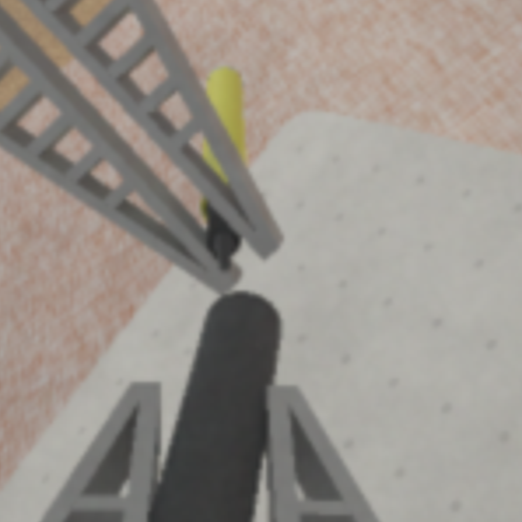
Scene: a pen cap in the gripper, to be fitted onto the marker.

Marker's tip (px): (224, 266)
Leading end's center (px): (243, 325)
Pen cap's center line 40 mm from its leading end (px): (205, 501)
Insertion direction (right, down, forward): [0.02, -0.52, 0.86]
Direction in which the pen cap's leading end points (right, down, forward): [0.13, -0.51, 0.85]
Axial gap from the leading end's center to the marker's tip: 23.0 mm
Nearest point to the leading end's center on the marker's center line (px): (224, 336)
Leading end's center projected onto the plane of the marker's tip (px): (241, 256)
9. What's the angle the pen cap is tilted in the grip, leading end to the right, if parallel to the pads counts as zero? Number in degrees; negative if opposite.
6
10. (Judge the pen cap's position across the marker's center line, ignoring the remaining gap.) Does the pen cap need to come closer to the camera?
No.
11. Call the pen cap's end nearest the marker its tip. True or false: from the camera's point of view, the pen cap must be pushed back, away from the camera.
True
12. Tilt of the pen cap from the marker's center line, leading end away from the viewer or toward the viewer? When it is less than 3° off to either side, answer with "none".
none
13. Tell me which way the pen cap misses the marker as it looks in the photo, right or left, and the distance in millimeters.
Right, 2.6 millimeters
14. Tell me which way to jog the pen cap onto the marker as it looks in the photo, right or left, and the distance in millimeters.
Left, 2.6 millimeters
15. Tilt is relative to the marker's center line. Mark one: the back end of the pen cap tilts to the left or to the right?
left
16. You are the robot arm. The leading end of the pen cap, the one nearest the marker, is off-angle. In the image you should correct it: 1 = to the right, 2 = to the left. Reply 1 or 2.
2
